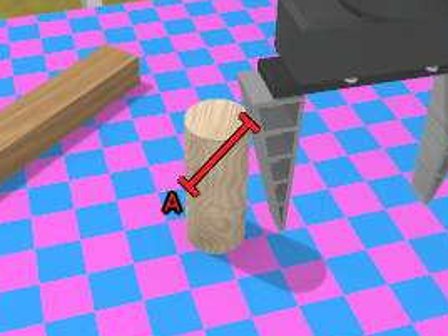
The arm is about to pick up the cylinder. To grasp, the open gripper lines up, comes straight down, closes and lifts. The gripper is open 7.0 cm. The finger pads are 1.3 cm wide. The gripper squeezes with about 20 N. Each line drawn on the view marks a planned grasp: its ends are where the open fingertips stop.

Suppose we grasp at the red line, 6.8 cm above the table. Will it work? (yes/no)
yes
